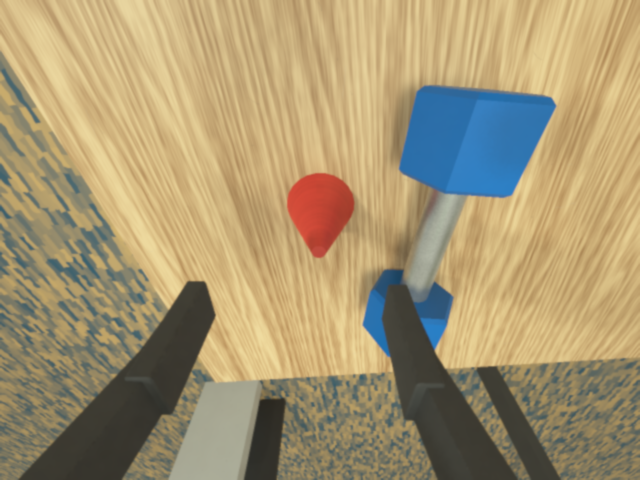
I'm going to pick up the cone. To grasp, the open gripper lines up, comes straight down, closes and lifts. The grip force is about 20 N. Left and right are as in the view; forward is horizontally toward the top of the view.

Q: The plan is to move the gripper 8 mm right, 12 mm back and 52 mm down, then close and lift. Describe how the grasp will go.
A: The fingers miss it, and close on air.

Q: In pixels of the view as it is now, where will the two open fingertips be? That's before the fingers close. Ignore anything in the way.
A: (261, 250) and (379, 252)

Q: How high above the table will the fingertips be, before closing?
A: 68 mm

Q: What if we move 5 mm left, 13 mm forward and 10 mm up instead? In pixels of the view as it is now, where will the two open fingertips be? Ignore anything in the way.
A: (180, 293) and (381, 297)

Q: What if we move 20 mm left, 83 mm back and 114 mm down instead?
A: (253, 273) and (328, 274)

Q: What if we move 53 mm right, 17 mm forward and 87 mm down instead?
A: (335, 183) and (444, 184)

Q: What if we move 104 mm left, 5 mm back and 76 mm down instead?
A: (99, 218) and (205, 220)
